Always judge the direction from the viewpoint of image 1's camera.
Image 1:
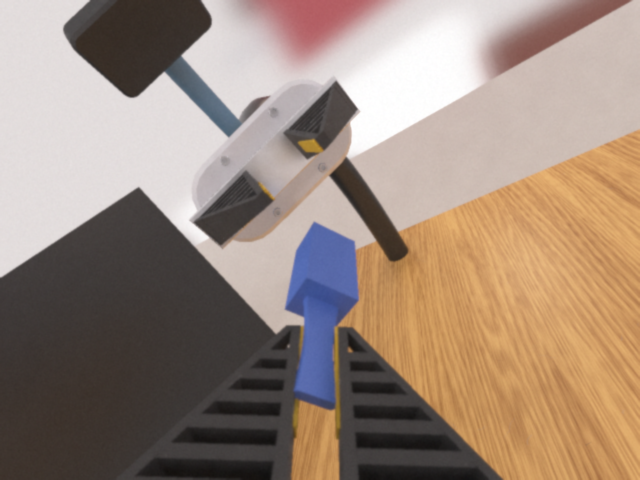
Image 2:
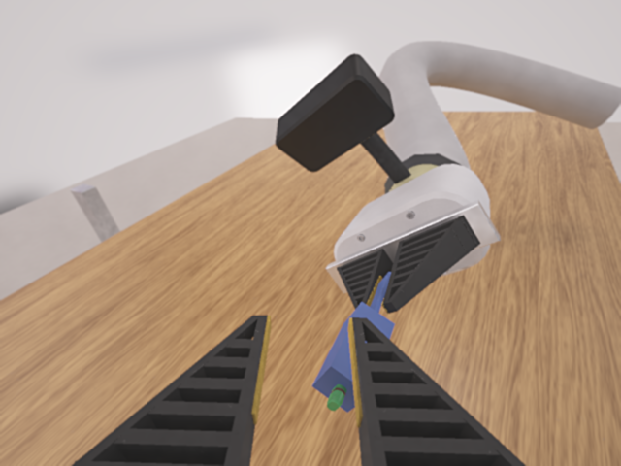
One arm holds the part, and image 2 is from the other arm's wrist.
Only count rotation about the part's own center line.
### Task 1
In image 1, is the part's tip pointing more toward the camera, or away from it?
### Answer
away

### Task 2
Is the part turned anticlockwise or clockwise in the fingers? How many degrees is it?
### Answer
27° clockwise

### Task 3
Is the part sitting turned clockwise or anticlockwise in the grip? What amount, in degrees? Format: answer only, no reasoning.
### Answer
27° clockwise
